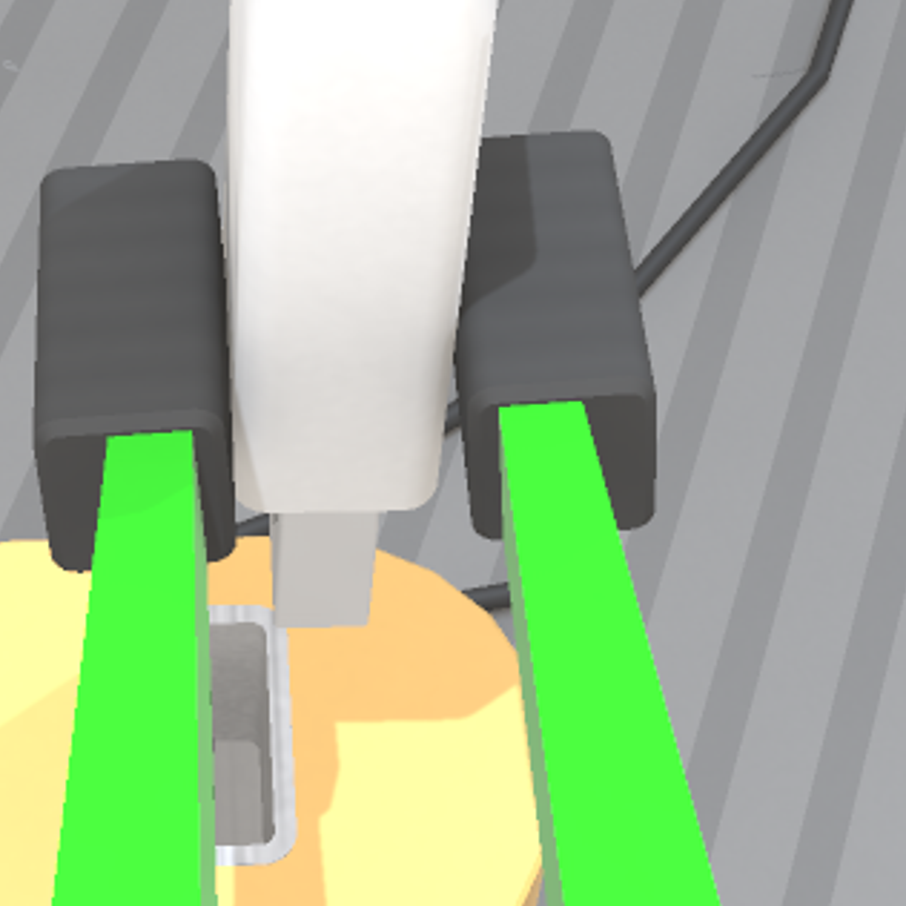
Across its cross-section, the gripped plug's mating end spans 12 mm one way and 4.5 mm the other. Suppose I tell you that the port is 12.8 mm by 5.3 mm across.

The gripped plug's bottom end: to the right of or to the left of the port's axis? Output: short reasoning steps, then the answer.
Lower end at (315,524), port at (217,732)
Gap along the axis ≈ 11.3 mm
Pushed straight in, it lands at (306,647)
Its miss has a component of 83.6 px to the right
Scale that way ≈ 19.77 px/mm
Offset = 83.6 / 19.77 = 4.2 mm
Answer: Right
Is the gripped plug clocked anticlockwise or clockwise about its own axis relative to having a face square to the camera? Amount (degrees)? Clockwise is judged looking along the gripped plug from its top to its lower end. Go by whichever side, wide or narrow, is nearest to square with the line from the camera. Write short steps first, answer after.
Across its lower end, its midline runs from (269,525) to (361,523)
Square to the camera, that would run from (269,521) to (361,528)
So it's rolled about 6° anticlockwise
Answer: Anticlockwise, 6 degrees
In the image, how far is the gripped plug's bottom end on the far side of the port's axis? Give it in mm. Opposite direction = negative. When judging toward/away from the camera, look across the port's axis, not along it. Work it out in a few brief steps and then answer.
Lower end at (315,524), port at (217,732)
Gap along the axis ≈ 11.3 mm
Pushed straight in, it lands at (306,647)
Its miss has a component of 89.9 px further from the camera
Scale that way ≈ 17.07 px/mm
Offset = 89.9 / 17.07 = 5.3 mm
Answer: 5.3
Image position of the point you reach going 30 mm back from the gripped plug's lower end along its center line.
(346,121)
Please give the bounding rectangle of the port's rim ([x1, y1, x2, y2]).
[162, 622, 275, 847]
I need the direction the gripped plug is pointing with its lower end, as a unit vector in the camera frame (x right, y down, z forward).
[-0.08, 0.61, 0.79]
